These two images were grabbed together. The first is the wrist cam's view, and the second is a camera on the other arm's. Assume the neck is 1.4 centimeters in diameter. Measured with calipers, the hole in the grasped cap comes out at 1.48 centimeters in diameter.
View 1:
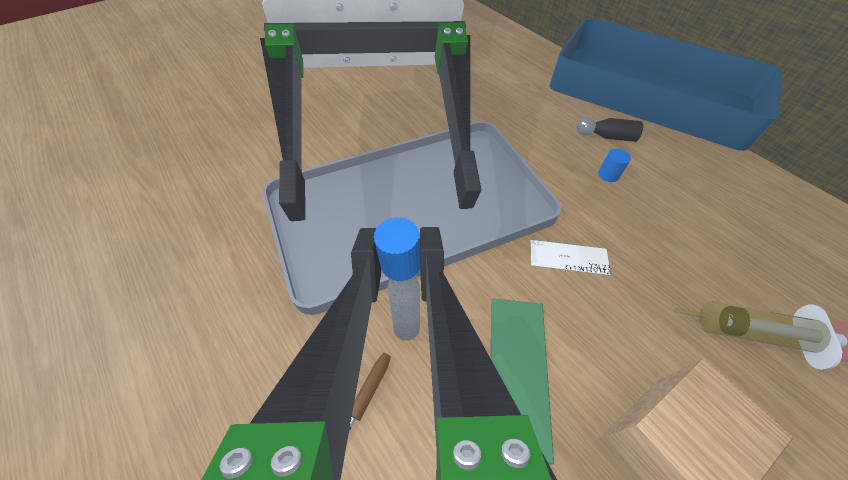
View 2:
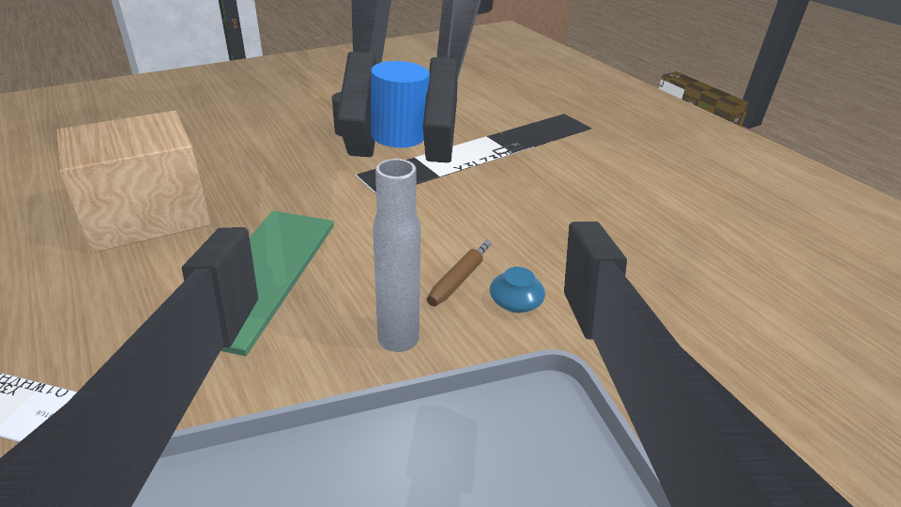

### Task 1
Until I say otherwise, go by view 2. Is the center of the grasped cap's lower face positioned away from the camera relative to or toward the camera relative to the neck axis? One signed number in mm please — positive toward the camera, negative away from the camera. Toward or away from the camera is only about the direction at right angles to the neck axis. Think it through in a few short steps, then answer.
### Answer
View 2: leading end at (398, 135), neck at (395, 168)
View 1: leading end at (401, 263), neck at (402, 263)
Let g be the gap along the axis, d the offset away from view 2's camera, and s the offset to the right in view 2
s ≈ 0.9 mm
In view 2 it looks 11.1 mm out along the axis: 0.87 g + 0.49 d = 11.1
In view 1 it looks 0.1 mm out along the axis: 0.53 g - 0.85 d - 0.07 s = 0.1
Solving: g = 9.5 mm, d = 5.7 mm
Answer: -5.7
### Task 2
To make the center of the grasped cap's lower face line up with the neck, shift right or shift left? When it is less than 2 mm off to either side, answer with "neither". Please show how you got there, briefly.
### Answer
Leading end at (398, 135), neck at (395, 168)
Gap along the axis ≈ 9.6 mm
Pushed straight on, it lands at (398, 160)
Its miss has a component of 2.6 px right
Scale that way ≈ 2.9 px/mm
Offset = 2.6 / 2.9 = 0.9 mm
Answer: neither
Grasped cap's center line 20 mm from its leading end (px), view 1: (397, 238)
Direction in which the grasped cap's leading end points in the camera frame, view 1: [0.03, 0.56, 0.83]
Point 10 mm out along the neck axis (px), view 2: (395, 141)
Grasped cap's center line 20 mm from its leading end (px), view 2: (400, 78)
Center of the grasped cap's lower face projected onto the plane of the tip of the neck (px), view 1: (401, 274)
